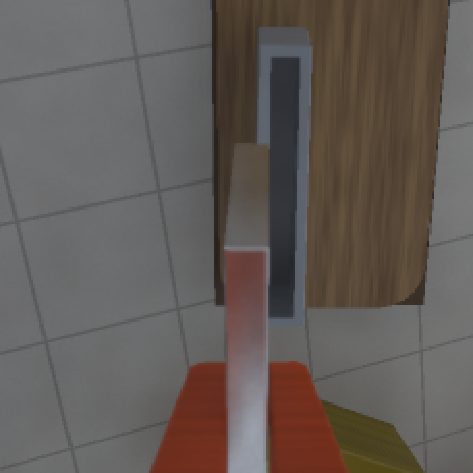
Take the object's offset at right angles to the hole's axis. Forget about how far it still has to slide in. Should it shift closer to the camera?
Yes
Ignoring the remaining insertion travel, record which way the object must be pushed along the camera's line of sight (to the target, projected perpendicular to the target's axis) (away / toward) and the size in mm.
Toward, 4.7 mm
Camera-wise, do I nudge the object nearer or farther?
nearer
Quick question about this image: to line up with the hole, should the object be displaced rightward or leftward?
It should be displaced rightward.
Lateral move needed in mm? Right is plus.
7.3 mm
